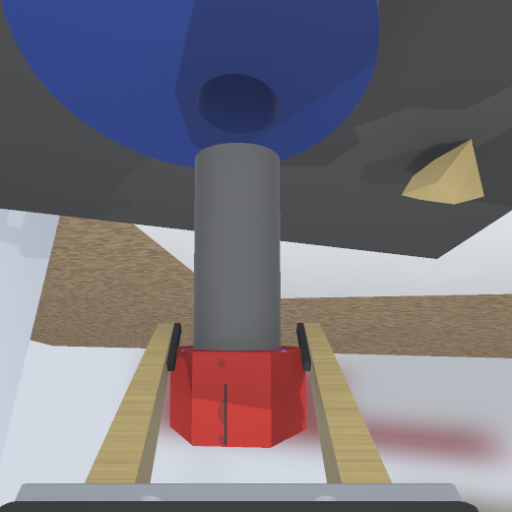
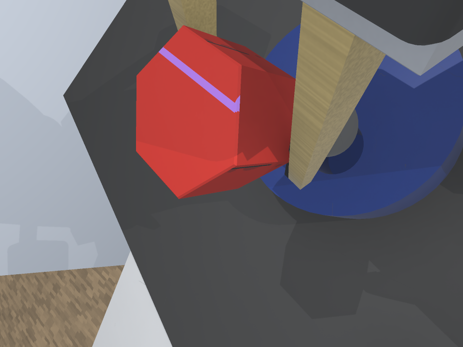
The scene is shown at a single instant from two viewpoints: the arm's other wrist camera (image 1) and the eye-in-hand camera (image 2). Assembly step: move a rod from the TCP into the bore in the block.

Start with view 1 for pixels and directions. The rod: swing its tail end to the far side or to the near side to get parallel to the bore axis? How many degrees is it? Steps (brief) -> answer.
If it were straight, the rod would be seen about 55° from end-on
It's seen about 68° from end-on
Its tail end leans 68 - 55 = 13° to the far side, so its tip points to the near side
Answer: 13 degrees to the near side
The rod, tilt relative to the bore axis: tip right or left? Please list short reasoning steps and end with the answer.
Tip at (237, 160)
50 mm back along its center line: (237, 305)
If it were straight, that would be at (223, 299)
The difference has a component of 14.9 px right
At about 3.11 px/mm, that's 14.9 / 3.11 = 4.8 mm
Its tail end leans asin(4.8 / 50) = 6° that way, so its tip points left
Answer: Left
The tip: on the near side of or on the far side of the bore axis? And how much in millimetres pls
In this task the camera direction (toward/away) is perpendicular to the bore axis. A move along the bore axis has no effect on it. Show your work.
View 1: tip at (237, 160), bore at (237, 106)
View 2: tip at (327, 125), bore at (333, 145)
Let g be the gap along the axis, d the offset away from view 1's camera, and s the offset to the right in view 1
s ≈ 1.9 mm
In view 1 it looks 17.0 mm out along the axis: 0.75 g + 0.66 d = 17.0
In view 2 it looks -5.9 mm across the axis (down is positive): 0.98 d + 0.18 s = -5.9
Solving: g = 28.3 mm, d = -6.4 mm
Answer: 6.4 mm to the near side
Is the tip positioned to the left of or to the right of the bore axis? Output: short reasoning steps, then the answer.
Tip at (237, 160), bore at (237, 106)
Gap along the axis ≈ 28.3 mm
Pushed straight in, it lands at (243, 94)
Its miss has a component of 5.1 px right
Scale that way ≈ 2.68 px/mm
Offset = 5.1 / 2.68 = 1.9 mm
Answer: Right
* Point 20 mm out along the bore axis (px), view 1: (232, 151)
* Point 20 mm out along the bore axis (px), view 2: (320, 137)
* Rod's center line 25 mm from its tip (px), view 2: (301, 123)
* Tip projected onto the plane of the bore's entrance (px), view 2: (344, 139)
